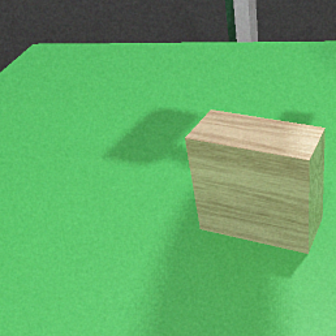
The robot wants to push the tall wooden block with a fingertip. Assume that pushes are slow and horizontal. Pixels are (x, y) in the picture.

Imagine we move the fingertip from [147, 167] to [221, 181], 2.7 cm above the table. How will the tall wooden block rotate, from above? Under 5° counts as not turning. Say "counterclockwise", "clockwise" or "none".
none
